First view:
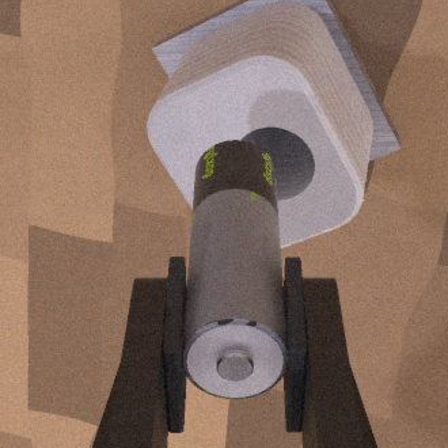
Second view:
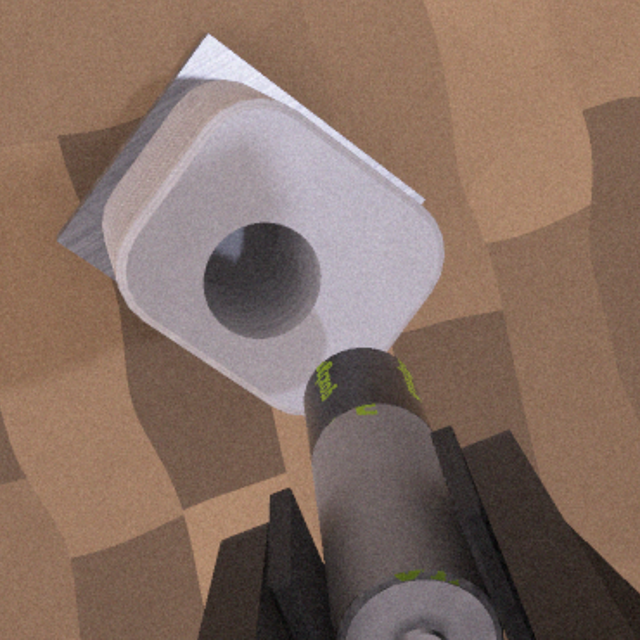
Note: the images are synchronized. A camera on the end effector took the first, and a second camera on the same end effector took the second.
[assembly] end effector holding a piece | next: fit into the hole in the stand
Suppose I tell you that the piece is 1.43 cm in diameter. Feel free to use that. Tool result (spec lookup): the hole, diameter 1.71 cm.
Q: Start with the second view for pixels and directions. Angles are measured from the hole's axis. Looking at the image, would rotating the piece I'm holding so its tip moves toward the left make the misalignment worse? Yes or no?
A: No
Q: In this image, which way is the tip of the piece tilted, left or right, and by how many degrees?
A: Right, 10 degrees
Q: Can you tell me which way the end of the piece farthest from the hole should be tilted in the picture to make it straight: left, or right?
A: Right
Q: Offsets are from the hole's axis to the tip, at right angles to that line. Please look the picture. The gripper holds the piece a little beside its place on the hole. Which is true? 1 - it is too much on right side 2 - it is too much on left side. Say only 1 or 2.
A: 1
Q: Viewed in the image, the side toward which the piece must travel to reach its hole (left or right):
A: Left
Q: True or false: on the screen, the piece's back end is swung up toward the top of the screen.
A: False
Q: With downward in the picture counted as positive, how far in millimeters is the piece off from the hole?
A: +9 mm
